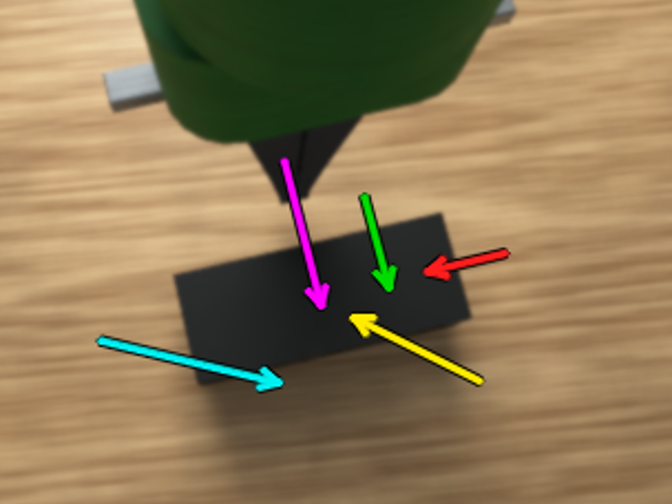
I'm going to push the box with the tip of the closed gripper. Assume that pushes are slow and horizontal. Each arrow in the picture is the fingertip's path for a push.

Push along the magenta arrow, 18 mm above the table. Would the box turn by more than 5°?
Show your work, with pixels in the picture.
The push goes from [284, 161] to [321, 305].
In the picture, it goes mostly down.
The center of mass is at [318, 301].
The push's line passes through the center of mass.
Pushing down, through the center of mass, slides it with almost no turn.
Answer: No
